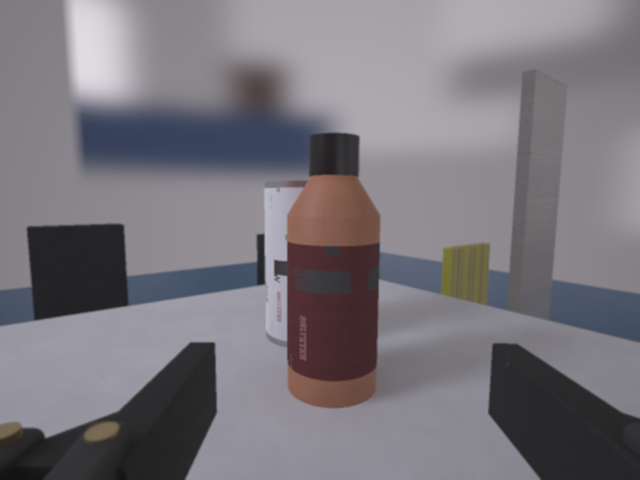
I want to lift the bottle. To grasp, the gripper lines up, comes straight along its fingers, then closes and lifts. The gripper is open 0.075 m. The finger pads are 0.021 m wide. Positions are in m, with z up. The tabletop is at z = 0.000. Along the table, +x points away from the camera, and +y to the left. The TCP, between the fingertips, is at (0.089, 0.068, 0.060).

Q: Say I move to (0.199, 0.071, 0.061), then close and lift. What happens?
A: It's held firmly, and lifts cleanly.
